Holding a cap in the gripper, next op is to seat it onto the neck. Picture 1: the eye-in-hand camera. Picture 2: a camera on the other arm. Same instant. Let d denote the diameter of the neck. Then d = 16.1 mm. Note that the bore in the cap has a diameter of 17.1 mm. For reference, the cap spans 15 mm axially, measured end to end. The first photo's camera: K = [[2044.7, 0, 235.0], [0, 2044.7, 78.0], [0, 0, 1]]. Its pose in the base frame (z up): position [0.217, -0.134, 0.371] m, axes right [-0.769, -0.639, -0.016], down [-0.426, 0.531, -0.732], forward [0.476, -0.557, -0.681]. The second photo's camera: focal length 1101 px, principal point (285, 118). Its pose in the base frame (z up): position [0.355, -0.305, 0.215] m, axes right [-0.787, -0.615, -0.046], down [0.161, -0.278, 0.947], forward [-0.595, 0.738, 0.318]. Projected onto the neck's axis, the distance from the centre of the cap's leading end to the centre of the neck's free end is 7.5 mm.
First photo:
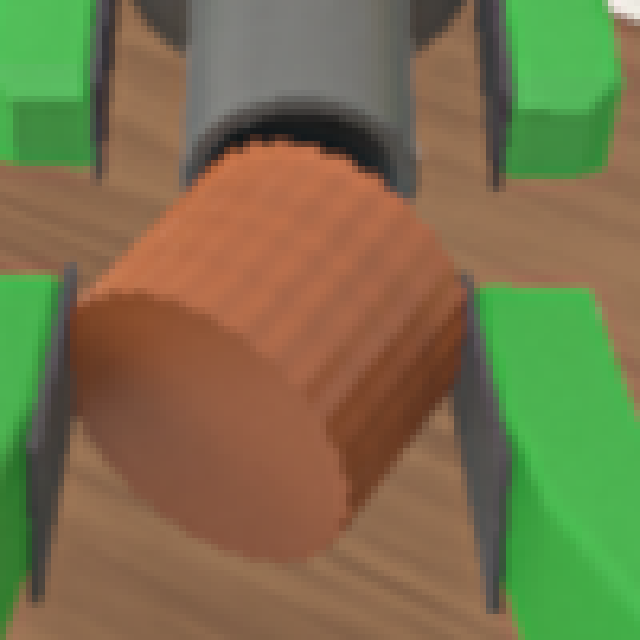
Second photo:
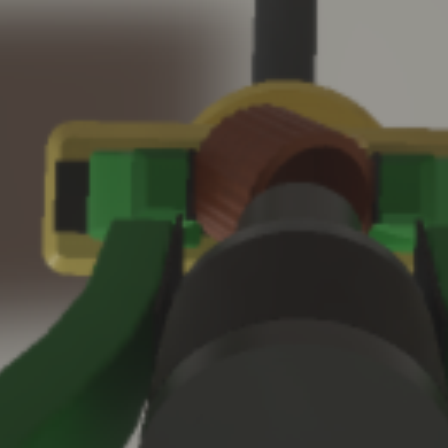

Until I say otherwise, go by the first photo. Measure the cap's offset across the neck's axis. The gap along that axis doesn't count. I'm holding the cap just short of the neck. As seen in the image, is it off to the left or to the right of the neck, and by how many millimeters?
To the right, 2.0 mm
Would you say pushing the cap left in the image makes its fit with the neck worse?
No
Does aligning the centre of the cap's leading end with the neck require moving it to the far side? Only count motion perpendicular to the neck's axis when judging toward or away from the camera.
no
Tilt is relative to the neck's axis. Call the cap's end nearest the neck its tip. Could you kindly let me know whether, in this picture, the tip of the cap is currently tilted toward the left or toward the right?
The tip is tilted toward the right.
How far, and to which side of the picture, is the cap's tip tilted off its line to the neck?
32° to the right
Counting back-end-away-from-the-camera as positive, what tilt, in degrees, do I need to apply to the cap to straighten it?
6 degrees
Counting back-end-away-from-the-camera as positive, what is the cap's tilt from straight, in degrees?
-6 degrees
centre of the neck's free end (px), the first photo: (299, 181)
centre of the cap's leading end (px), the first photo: (330, 277)
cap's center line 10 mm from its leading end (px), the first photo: (247, 373)
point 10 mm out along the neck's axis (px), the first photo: (299, 295)
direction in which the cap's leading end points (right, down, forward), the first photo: [0.54, -0.53, 0.65]
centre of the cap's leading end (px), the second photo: (314, 209)
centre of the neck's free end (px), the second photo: (298, 241)
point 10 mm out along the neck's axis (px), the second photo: (298, 208)
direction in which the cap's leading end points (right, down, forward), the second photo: [0.52, 0.23, -0.82]
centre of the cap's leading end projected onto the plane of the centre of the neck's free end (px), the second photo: (315, 234)
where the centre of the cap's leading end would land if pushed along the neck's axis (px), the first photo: (329, 192)
